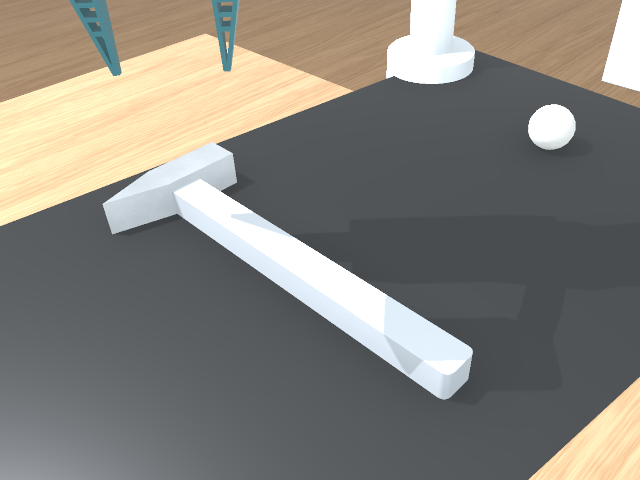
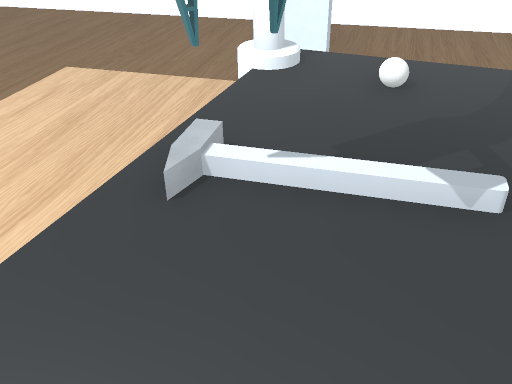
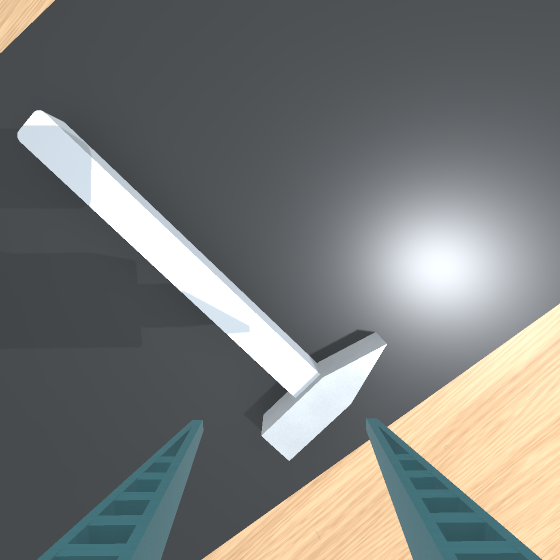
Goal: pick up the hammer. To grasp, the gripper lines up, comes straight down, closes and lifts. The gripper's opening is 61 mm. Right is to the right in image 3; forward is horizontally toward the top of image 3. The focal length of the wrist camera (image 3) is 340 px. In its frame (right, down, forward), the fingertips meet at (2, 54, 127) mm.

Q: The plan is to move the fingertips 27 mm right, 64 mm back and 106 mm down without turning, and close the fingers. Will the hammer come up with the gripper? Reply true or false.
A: false

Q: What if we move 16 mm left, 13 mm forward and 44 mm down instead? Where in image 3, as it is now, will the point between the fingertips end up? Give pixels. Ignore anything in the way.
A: (251, 350)

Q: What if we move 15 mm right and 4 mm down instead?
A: (322, 418)

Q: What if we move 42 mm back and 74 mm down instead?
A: (283, 420)

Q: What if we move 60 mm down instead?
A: (283, 362)
